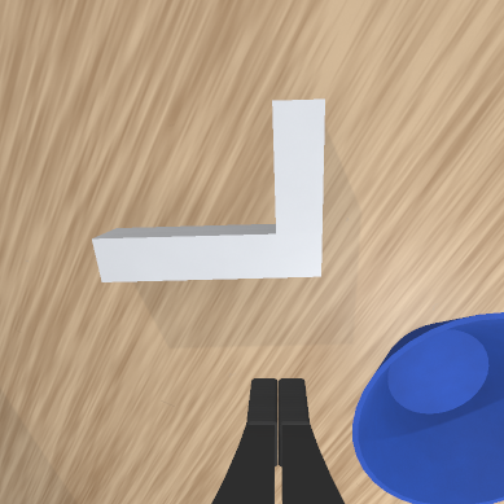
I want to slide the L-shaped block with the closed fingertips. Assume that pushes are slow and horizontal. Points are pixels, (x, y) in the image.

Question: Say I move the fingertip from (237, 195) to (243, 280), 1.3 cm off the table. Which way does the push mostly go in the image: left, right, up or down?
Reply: down

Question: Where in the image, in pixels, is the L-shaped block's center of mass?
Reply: (240, 225)

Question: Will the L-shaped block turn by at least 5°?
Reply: No.
